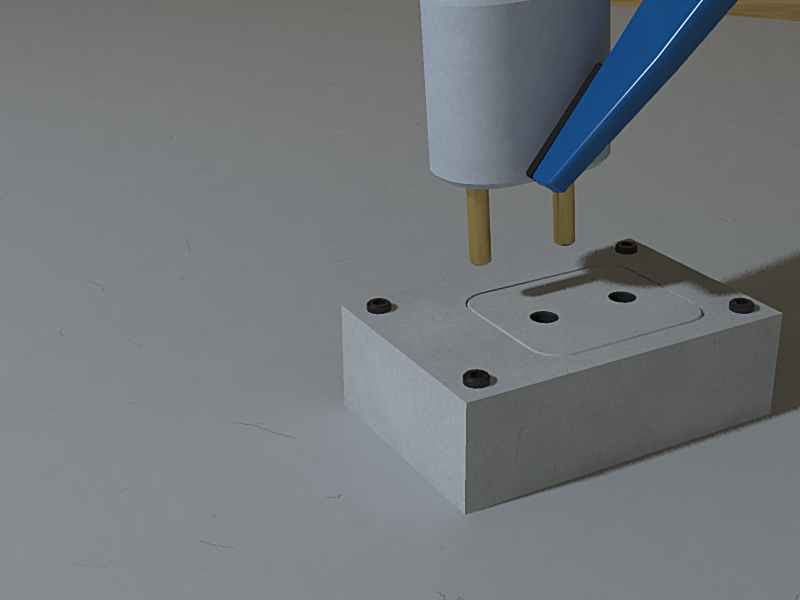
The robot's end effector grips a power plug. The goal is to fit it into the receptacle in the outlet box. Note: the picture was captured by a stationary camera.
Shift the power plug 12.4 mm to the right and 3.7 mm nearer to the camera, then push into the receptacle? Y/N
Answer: No. Swing the power plug's top 3 deg to the right, pivoting on its lower end. Turn it 4 deg anticlockwise, as seen from its top. Then make that move, and slide it straight in.
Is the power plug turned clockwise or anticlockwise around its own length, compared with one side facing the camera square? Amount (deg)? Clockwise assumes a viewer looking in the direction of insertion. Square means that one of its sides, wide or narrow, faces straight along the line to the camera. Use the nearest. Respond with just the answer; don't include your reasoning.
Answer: Anticlockwise, 29 deg
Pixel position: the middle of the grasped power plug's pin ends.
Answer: [523, 252]
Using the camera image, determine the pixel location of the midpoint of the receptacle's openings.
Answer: [583, 306]
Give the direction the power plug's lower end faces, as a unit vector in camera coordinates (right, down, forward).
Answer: [0.07, 0.92, 0.39]
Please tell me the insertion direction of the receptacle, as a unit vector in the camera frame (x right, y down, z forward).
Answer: [0.01, 0.91, 0.41]
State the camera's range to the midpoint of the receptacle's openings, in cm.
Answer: 25.3 cm
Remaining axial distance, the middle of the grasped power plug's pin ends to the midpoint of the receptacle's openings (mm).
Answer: 9.5 mm
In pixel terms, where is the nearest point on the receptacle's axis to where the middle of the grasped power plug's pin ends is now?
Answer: [586, 262]
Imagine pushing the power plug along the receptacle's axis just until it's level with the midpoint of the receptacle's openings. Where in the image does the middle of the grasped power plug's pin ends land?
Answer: [521, 296]
